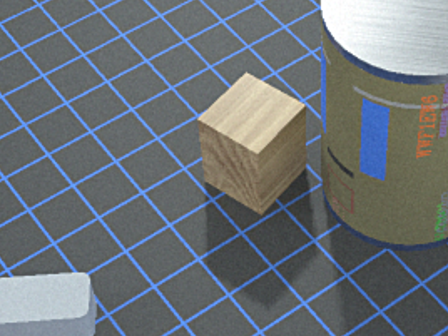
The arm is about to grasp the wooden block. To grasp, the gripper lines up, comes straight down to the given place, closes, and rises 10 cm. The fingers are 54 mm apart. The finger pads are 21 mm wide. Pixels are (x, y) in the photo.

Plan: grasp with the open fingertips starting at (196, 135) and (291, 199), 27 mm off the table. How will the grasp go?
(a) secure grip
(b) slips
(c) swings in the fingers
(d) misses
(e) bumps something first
a
